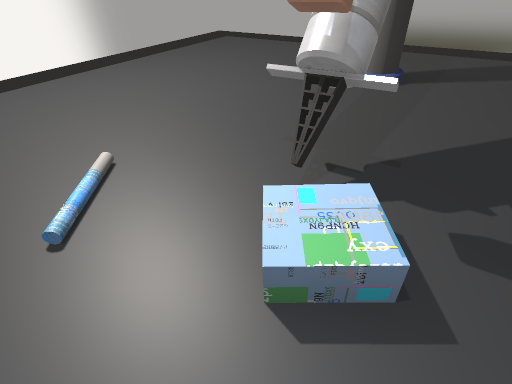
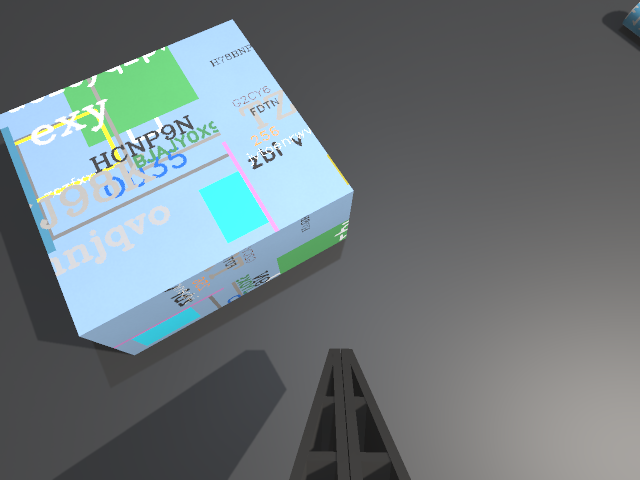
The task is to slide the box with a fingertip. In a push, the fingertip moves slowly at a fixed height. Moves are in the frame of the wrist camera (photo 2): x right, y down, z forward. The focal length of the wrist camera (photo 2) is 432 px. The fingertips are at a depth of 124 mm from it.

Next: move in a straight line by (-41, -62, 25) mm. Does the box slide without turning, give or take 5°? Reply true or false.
false

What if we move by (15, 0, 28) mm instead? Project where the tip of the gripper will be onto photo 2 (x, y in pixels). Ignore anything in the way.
(379, 347)

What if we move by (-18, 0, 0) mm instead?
(276, 371)

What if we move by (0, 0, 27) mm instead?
(336, 346)
